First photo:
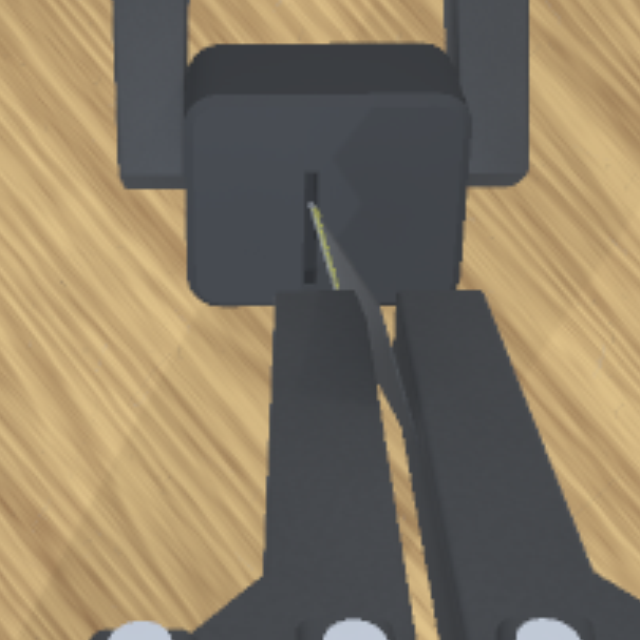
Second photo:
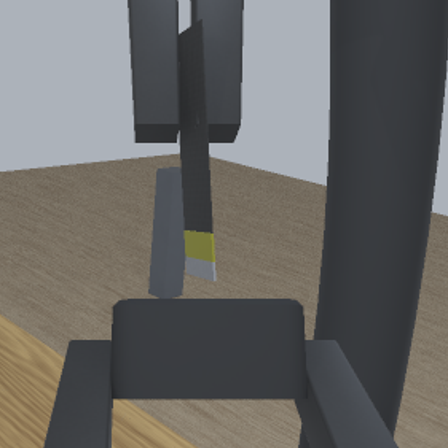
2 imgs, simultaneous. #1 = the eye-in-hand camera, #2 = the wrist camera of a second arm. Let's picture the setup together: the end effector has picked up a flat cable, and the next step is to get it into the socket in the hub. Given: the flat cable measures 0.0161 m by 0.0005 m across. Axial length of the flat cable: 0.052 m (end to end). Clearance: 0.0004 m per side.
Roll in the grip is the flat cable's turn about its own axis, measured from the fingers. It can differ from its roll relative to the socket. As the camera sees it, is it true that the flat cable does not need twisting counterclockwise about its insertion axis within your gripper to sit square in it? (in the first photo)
Yes

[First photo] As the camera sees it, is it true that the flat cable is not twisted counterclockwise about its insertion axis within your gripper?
No

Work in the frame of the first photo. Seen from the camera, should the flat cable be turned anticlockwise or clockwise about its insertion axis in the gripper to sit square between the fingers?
Clockwise

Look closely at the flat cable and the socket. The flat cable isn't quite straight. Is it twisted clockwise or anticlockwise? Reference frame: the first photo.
anticlockwise

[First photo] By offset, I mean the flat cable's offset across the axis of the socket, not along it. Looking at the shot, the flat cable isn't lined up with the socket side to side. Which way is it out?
Right

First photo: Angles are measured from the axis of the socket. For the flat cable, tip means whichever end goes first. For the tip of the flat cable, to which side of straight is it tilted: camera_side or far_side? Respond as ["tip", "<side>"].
["tip", "far_side"]

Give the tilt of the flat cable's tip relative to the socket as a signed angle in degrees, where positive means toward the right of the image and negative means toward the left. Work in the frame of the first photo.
-6°

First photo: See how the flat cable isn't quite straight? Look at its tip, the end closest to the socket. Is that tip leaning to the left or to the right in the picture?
Left

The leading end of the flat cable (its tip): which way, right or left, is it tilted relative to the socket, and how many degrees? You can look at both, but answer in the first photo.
Left, 6°
